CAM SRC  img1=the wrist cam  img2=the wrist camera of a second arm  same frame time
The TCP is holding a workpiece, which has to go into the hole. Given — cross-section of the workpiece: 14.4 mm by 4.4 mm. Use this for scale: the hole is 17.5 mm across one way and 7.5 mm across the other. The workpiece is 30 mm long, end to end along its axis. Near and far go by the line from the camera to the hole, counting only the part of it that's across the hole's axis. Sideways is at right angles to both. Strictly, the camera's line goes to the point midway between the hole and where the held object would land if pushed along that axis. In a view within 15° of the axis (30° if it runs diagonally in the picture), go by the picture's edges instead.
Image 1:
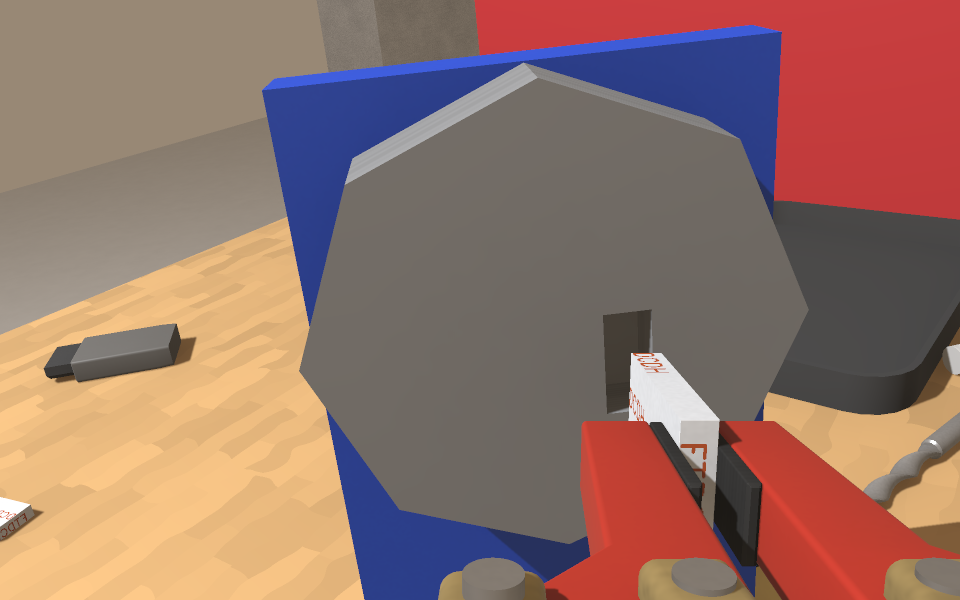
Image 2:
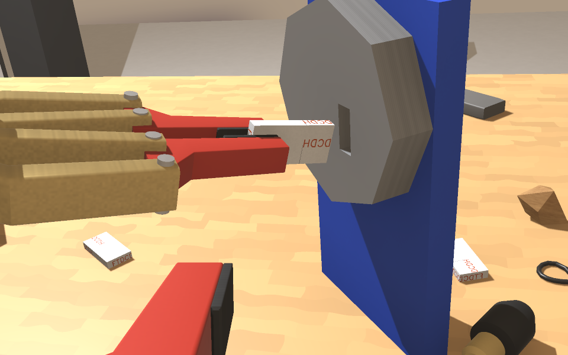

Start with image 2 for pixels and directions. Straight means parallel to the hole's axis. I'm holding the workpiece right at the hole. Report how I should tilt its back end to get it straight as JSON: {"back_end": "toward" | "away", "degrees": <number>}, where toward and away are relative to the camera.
{"back_end": "away", "degrees": 3}
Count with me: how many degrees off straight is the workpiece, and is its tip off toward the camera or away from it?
3 degrees, away from the camera.
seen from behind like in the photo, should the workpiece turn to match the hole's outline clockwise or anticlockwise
anticlockwise
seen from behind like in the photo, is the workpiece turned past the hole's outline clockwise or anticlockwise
clockwise
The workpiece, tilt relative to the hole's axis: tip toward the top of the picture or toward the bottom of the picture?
Down
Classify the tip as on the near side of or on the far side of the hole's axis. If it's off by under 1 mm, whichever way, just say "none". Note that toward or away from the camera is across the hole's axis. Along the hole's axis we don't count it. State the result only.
none
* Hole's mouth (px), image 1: (628, 363)
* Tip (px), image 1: (644, 399)
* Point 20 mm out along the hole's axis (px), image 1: (664, 432)
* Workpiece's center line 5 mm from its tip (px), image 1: (651, 410)
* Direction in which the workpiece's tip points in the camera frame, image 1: [0.00, -0.19, 0.98]
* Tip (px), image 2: (327, 141)
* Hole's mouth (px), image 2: (344, 129)
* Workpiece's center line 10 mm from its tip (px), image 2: (302, 142)
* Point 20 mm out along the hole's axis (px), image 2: (294, 143)
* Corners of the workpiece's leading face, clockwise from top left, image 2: (329, 120), (335, 125), (326, 162), (320, 157)
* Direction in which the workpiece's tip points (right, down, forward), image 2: [0.90, -0.04, 0.43]
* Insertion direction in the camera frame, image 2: [0.89, -0.26, 0.38]
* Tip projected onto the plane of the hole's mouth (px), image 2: (345, 136)
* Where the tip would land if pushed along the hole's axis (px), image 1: (632, 376)
